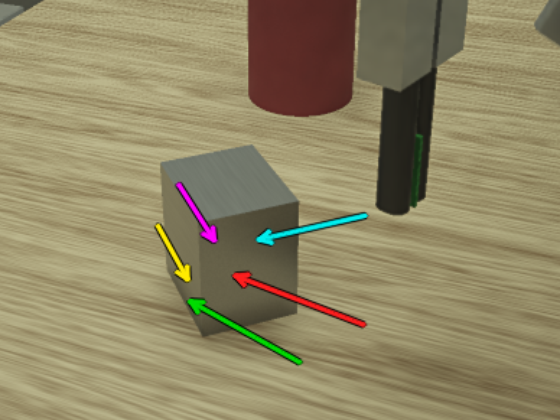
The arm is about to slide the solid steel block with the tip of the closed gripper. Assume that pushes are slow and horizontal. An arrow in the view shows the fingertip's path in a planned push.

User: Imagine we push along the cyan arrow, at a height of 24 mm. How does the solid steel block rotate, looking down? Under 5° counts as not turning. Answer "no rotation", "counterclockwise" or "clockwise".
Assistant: no rotation

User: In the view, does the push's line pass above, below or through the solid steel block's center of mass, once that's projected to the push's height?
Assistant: Through it

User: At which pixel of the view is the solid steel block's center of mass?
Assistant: [228, 237]

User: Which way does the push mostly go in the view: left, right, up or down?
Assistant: left

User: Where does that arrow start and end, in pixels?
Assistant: From [365, 215] to [259, 239]
